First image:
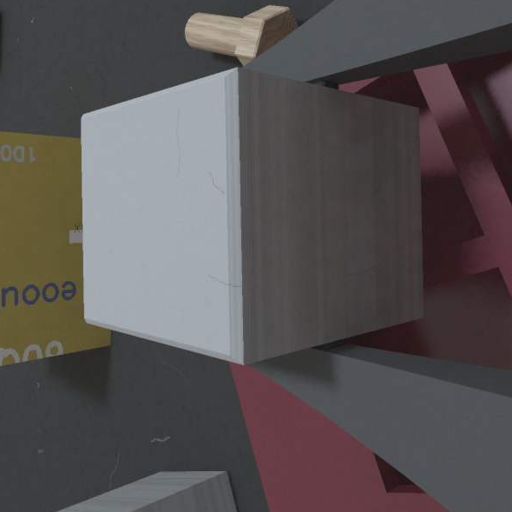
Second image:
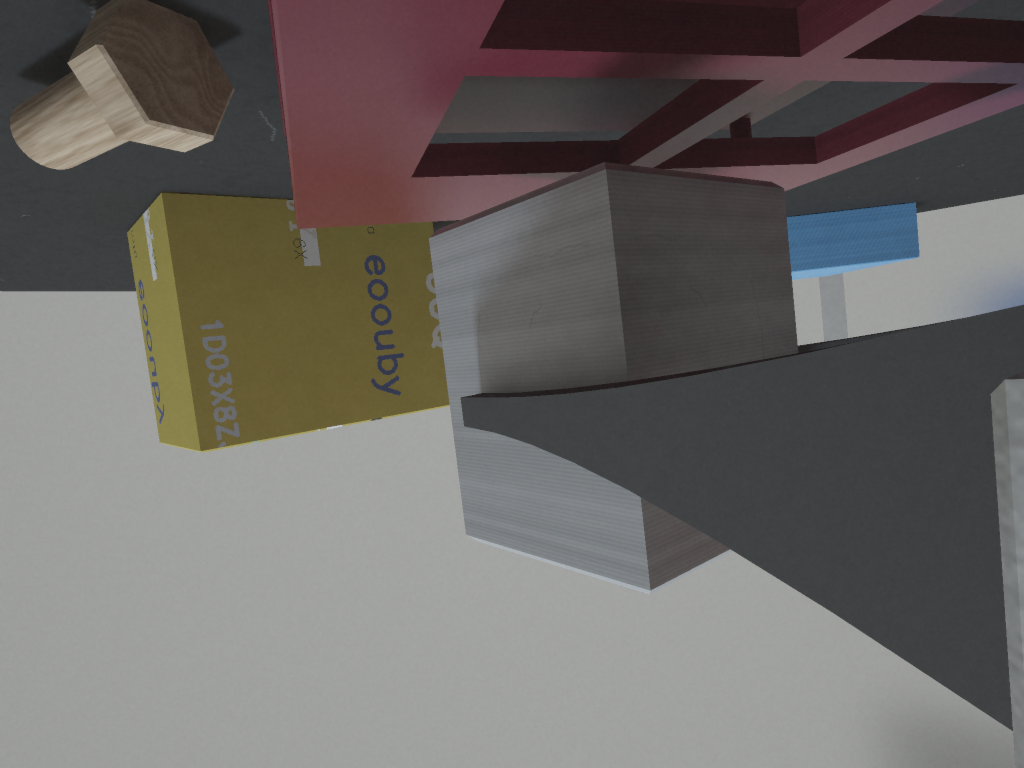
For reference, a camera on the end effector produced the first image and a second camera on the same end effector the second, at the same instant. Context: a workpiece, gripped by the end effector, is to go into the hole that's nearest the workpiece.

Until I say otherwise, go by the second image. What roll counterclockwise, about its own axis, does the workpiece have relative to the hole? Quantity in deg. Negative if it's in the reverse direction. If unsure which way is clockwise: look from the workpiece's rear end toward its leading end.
-20.7
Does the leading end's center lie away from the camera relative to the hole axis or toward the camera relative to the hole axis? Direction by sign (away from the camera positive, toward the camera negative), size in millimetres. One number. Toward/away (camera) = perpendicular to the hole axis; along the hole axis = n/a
5
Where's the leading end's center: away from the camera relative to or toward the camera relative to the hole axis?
Away
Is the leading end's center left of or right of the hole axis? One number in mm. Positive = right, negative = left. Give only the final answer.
4
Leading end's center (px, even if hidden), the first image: [333, 214]
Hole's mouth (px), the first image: [360, 182]
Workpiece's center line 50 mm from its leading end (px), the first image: [144, 217]
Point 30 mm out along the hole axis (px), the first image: [272, 178]
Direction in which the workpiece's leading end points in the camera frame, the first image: [0.79, -0.01, 0.62]
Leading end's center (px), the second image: [599, 206]
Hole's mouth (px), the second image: [563, 135]
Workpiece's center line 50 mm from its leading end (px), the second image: [633, 526]
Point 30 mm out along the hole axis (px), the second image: [585, 343]
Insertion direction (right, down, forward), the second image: [-0.12, -0.99, -0.07]
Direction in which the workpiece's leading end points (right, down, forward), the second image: [-0.12, -0.99, -0.07]
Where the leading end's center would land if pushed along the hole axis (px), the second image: [592, 142]
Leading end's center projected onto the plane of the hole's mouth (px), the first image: [358, 213]
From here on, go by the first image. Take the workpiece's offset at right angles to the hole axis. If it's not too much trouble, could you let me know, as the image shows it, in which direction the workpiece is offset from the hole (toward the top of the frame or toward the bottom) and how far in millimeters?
Toward the bottom of the frame, 7 mm
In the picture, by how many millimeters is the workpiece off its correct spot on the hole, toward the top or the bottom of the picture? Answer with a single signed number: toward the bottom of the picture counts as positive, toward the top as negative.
+7 mm
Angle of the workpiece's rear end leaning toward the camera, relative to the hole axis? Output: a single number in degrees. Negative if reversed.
0.0
